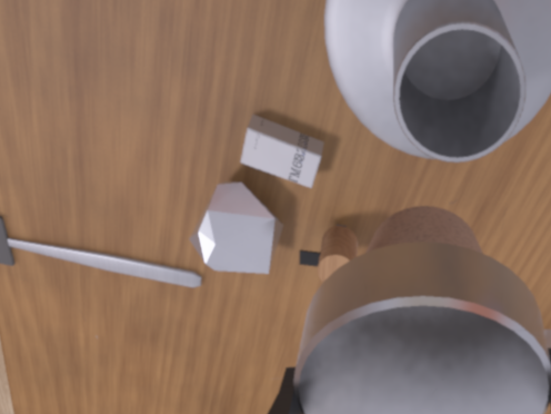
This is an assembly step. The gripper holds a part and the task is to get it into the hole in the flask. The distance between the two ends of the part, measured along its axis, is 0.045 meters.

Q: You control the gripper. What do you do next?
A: Swing the part's back end 2° right, pivoting on its leading end. Shift the part 13.8 mm right and 12.0 mm toward the camera. Then guide it straight in.
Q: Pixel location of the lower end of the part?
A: (424, 254)
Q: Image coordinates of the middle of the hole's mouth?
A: (459, 98)
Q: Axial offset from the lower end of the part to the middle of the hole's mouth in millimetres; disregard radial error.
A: 55.6 mm
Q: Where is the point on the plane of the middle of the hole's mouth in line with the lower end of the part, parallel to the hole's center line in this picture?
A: (417, 147)
